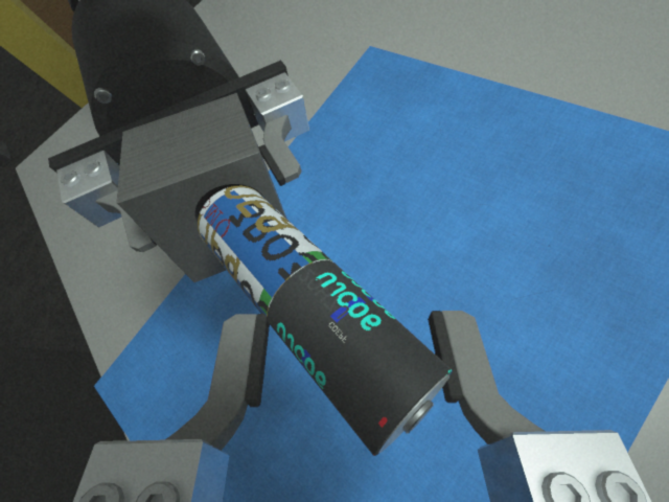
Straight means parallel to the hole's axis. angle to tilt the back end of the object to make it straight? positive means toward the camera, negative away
-3°
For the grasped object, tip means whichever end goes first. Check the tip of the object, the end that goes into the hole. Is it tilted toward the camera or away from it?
Away from it
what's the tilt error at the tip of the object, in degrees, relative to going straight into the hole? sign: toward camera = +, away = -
-3°
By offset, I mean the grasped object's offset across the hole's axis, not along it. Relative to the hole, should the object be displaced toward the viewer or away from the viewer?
Away from the viewer
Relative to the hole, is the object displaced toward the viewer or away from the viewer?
Toward the viewer
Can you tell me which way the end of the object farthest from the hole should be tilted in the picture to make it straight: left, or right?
Left
